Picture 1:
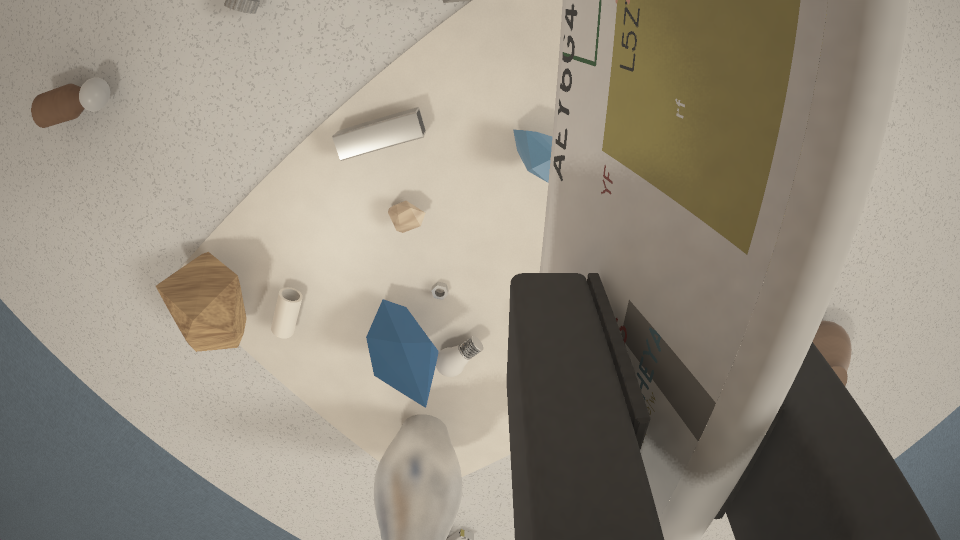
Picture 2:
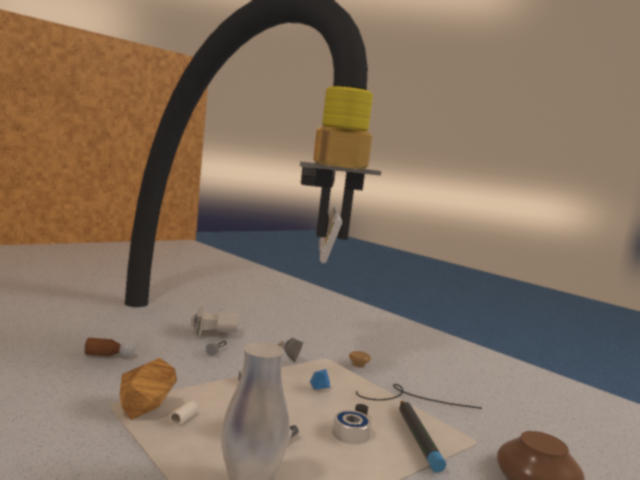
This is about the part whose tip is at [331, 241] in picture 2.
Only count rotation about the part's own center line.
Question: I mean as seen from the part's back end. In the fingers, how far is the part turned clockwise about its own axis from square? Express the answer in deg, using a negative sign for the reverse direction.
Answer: -14.6
